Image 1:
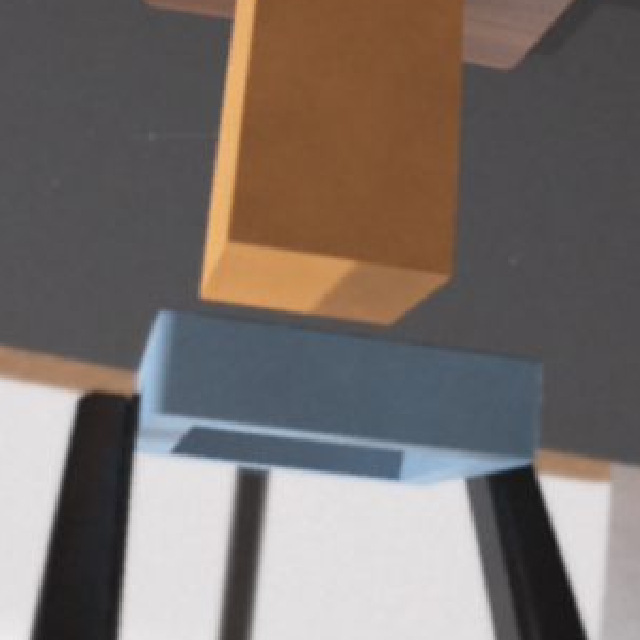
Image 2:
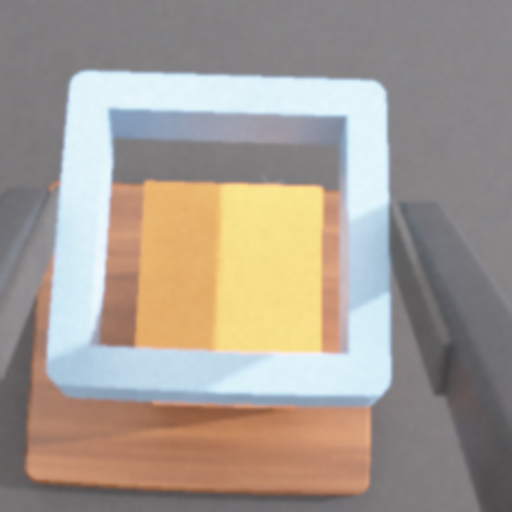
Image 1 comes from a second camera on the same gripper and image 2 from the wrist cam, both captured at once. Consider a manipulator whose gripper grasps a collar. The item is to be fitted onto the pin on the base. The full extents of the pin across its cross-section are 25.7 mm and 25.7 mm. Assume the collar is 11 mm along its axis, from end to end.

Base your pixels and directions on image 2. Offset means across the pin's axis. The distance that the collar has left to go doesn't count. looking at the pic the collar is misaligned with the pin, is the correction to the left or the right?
to the right

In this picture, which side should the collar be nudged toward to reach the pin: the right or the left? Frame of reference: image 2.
It should be nudged toward the right.

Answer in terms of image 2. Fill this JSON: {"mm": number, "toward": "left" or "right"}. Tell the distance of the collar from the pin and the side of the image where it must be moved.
{"mm": 1.2, "toward": "right"}
